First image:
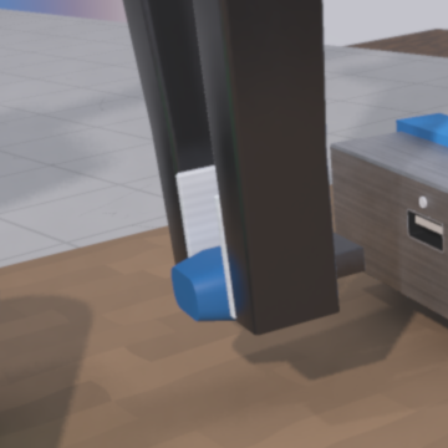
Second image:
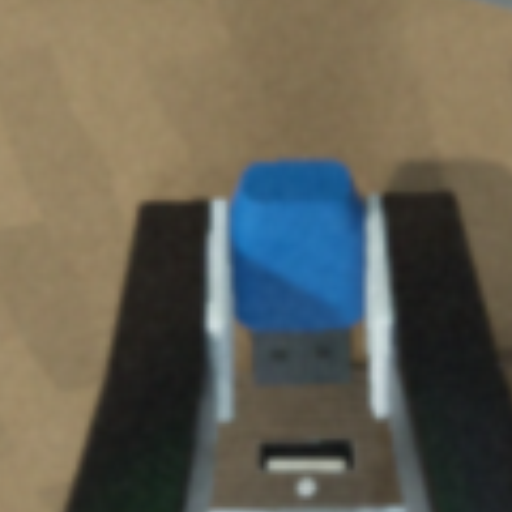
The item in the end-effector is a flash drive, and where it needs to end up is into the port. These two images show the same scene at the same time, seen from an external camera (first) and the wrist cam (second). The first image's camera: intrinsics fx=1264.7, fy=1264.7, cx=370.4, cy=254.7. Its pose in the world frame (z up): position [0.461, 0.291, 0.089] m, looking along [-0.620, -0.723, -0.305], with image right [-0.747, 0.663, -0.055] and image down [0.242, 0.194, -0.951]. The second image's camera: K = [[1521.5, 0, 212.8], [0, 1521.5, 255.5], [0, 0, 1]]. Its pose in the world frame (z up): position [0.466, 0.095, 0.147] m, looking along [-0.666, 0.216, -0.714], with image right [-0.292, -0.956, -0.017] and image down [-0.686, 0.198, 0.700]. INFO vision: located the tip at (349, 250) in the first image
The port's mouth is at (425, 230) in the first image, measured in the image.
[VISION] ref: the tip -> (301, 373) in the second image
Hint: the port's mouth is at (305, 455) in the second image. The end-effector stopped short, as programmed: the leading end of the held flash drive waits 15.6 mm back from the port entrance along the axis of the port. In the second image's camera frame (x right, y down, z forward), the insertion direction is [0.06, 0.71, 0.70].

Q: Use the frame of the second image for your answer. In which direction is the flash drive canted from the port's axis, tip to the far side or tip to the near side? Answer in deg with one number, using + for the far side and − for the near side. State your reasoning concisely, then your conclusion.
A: If it were straight, the flash drive would be seen about 41° from end-on
It's seen about 44° from end-on
Its back end leans 44 - 41 = 3° to the far side, so its tip points to the near side
So: -3

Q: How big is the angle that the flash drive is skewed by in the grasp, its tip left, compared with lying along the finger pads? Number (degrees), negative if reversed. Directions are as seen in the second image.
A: 0

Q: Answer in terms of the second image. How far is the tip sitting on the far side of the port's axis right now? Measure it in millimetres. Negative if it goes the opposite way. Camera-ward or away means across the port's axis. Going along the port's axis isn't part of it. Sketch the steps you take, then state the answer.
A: The second image: tip at (301, 373), port at (305, 455)
The first image: tip at (349, 250), port at (425, 230)
Let g be the gap along the axis, d the offset away from the second image's camera, and s the offset to the right in the second image
s ≈ -0.3 mm
In the second image it looks 10.2 mm out along the axis: 0.62 g + 0.79 d = 10.2
In the first image it looks 13.7 mm out along the axis: 0.88 g + 0.16 d + 0.44 s = 13.7
Solving: g = 15.6 mm, d = 0.7 mm
So: 0.7
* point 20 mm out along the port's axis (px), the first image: (325, 251)
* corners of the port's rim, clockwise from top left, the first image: (407, 209), (442, 224), (443, 251), (408, 235)
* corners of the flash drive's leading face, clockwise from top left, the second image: (253, 361), (349, 358), (351, 385), (253, 387)
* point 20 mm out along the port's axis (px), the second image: (303, 353)
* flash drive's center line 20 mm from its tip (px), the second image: (297, 253)
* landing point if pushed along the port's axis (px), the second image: (303, 451)
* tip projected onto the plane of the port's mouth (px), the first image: (426, 234)

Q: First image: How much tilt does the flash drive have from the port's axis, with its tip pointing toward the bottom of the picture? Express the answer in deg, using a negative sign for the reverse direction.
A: -3

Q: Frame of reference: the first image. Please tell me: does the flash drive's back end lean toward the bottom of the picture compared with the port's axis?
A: yes
